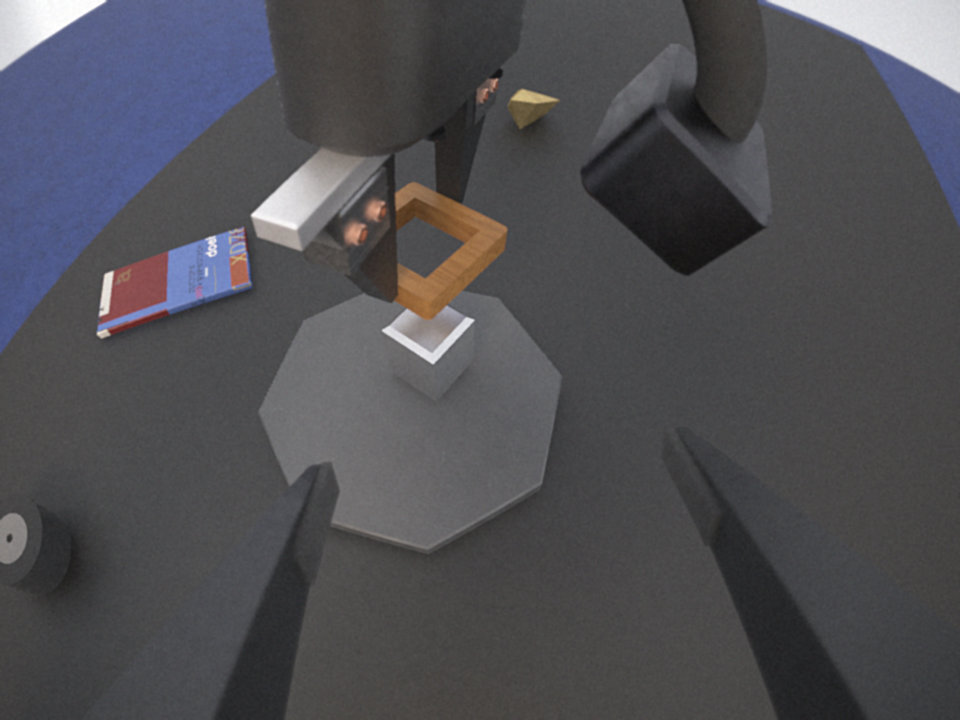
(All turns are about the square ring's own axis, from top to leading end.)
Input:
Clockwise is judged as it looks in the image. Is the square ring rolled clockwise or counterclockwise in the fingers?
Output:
clockwise
